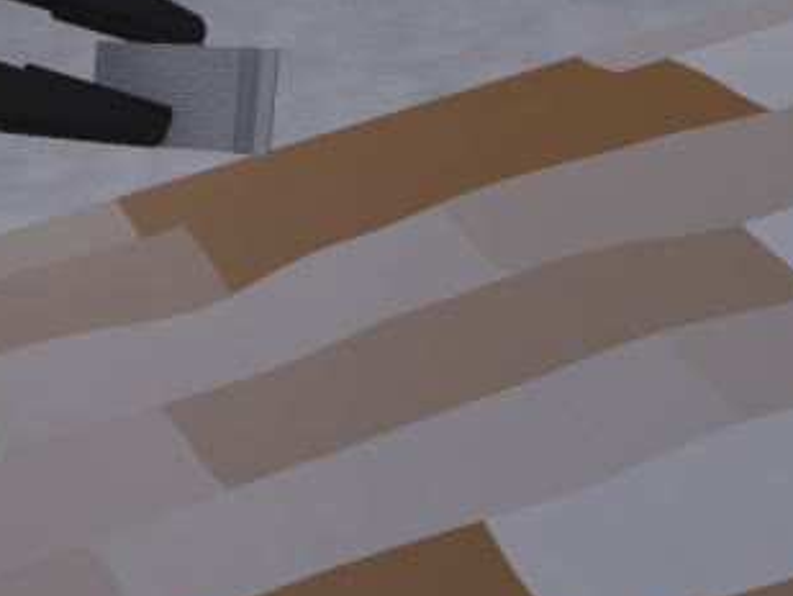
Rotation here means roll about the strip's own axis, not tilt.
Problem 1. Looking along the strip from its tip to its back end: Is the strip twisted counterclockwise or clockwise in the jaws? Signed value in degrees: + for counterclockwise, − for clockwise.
25
